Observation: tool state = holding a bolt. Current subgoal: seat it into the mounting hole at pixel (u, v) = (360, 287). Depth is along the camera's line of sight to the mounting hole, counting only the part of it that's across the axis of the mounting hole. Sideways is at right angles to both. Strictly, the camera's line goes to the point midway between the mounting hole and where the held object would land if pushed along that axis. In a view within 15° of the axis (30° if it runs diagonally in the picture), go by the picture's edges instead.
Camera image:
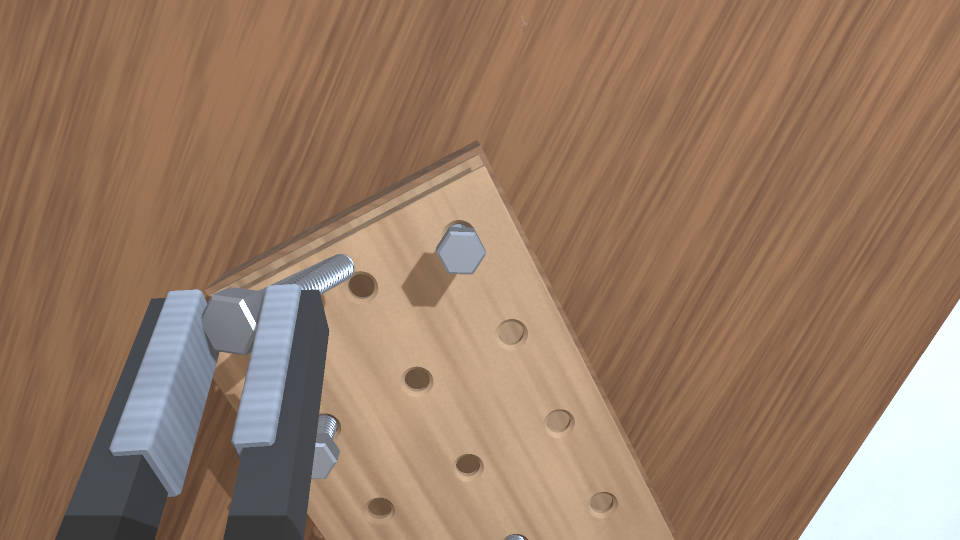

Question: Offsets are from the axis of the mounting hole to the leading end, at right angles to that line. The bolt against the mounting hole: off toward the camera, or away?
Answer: toward the camera

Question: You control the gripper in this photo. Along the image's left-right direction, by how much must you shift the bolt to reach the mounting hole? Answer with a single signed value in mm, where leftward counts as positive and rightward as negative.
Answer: -5.6 mm

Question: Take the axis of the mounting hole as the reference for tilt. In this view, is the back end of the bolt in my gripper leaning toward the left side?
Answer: Yes
